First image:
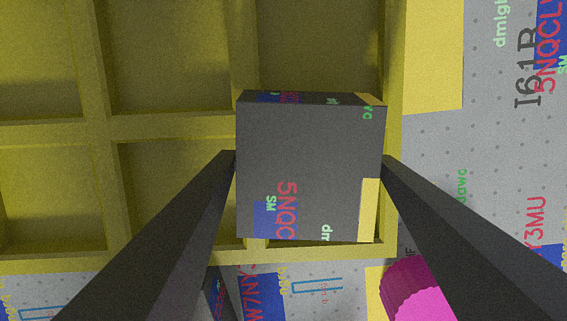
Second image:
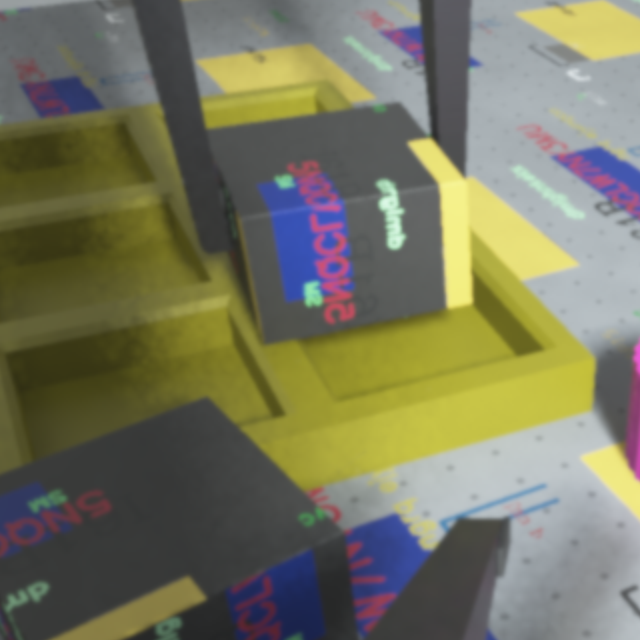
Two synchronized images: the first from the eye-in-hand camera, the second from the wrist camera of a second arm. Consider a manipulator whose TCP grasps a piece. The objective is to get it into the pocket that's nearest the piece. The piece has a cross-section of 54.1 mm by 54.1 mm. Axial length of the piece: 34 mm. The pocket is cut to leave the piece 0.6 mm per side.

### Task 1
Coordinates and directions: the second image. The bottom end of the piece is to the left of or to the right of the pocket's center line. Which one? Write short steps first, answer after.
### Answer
Leading end at (344, 275), pocket at (406, 316)
Gap along the axis ≈ 3.4 mm
Pushed straight in, it lands at (345, 286)
Its miss has a component of 58.3 px left
Scale that way ≈ 3.76 px/mm
Offset = 58.3 / 3.76 = 15.5 mm
So: left
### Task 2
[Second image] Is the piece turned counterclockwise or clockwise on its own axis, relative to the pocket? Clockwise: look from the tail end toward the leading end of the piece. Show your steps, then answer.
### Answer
Across its leading end, its midline runs from (243, 293) to (439, 257)
Matched to the pocket, that would run from (245, 297) to (436, 254)
So it's rolled about 4° clockwise
So: clockwise
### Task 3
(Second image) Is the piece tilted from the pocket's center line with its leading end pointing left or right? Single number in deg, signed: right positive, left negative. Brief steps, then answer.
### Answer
Leading end at (344, 275)
30 mm back along its center line: (330, 169)
If it were straight, that would be at (332, 168)
The difference has a component of 2.5 px left
At about 4.01 px/mm, that's 2.5 / 4.01 = 0.6 mm
Its tail end leans asin(0.6 / 30) = 1° that way, so its leading end points right
So: 1
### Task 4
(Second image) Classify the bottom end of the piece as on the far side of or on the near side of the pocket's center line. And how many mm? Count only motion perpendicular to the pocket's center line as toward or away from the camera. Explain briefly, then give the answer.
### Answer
The second image: leading end at (344, 275), pocket at (406, 316)
The first image: leading end at (303, 150), pocket at (323, 190)
Let g be the gap along the axis, d the offset away from the second image's camera, and s the offset to the right in the second image
s ≈ -15.5 mm
In the second image it looks 11.7 mm out along the axis: 0.86 g + 0.51 d + 0.02 s = 11.7
In the first image it looks -20.1 mm out along the axis: 0.39 g - 0.77 d + 0.51 s = -20.1
Solving: g = 3.5 mm, d = 17.6 mm
So: far side, 17.6 mm
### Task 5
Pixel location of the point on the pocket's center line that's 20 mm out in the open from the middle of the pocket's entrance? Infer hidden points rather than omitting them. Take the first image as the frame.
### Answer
(329, 207)
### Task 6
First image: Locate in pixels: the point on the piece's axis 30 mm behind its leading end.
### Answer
(307, 172)
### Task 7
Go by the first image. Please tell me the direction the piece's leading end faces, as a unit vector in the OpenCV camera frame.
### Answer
[0.02, -0.28, 0.96]
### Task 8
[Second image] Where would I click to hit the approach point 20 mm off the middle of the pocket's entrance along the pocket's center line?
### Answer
(401, 247)
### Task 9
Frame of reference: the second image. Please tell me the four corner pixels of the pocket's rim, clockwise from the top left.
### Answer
(273, 289), (460, 250), (547, 345), (340, 396)
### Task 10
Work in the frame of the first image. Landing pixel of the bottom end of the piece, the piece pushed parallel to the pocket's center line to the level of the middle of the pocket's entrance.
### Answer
(302, 148)
